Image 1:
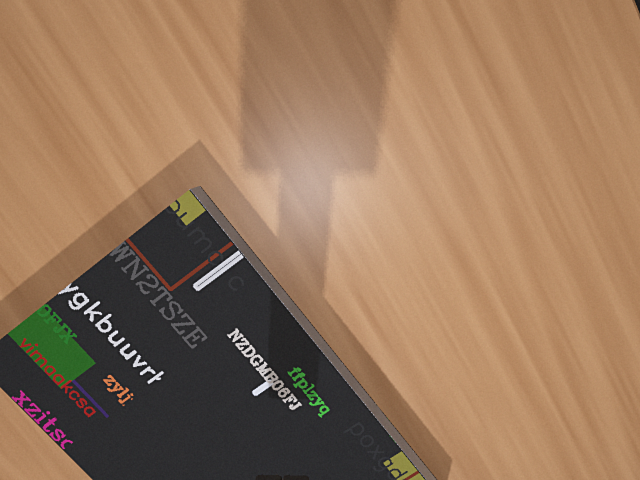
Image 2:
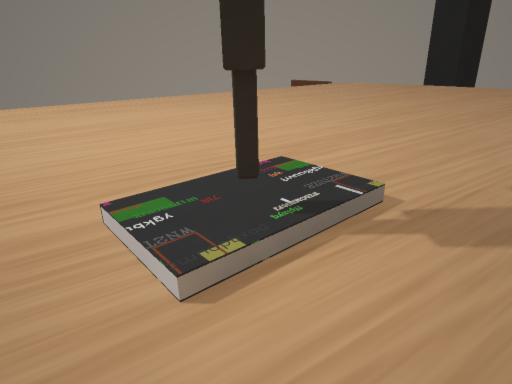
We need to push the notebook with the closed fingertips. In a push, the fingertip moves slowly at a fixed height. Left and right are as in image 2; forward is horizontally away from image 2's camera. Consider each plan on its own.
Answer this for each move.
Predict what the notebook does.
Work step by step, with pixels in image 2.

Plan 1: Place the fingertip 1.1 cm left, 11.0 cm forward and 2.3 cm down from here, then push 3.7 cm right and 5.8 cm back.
Center of mass: (249, 202)
Path: (238, 159) to (291, 182)
Looking along the push, its line passes 3.9 cm left of the center of mass.
Pushing on the left turns it clockwise.
Answer: It slides, and turns clockwise by about 25° (seen from above).

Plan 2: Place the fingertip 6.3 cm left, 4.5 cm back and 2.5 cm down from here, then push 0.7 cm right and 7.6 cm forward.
Center of mass: (249, 202)
Path: (84, 277) to (156, 200)
Looking along the push, its line passes 5.6 cm left of the center of mass.
Pushing on the left turns it clockwise.
Answer: It slides, and turns clockwise by about 25° (seen from above).

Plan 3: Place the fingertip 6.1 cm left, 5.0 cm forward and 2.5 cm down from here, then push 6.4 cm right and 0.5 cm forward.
Center of mass: (249, 202)
Path: (156, 189) to (255, 184)
Looking along the push, its line passes 3.4 cm left of the center of mass.
Pushing on the left turns it clockwise.
Answer: It slides, and turns clockwise by about 20° (seen from above).

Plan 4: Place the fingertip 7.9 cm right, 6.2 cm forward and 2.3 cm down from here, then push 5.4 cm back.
Center of mass: (249, 202)
Path: (367, 176) to (398, 208)
Looking along the push, its line passes 7.9 cm left of the center of mass.
Pushing on the left turns it clockwise.
Answer: It slides, and turns clockwise by about 15° (seen from above).

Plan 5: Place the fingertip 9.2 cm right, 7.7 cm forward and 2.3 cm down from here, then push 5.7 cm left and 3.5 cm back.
Center of mass: (249, 202)
Path: (380, 168) to (306, 187)
The line of the push goes through the center of mass.
That leaves almost no lever to turn it.
Answer: It slides along with almost no turn.

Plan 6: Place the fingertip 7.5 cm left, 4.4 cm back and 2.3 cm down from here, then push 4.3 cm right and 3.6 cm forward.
Center of mass: (249, 202)
Path: (52, 273) to (183, 227)
Looking along the push, its line passes 0.1 cm right of the center of mass.
That leaves almost no lever to turn it.
Answer: It slides along with almost no turn.

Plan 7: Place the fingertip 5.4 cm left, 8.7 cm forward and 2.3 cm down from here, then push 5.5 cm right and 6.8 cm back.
Center of mass: (249, 202)
Path: (178, 169) to (250, 203)
The line of the push goes through the center of mass.
That leaves almost no lever to turn it.
Answer: It slides along with almost no turn.

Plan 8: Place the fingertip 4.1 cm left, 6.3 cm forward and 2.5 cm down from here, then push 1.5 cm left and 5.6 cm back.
Center of mass: (249, 202)
Path: (191, 181) to (142, 217)
Looking along the push, its line passes 5.0 cm right of the center of mass.
Pushing on the right turns it counterclockwise.
Answer: It slides, and turns counterclockwise by about 15° (seen from above).
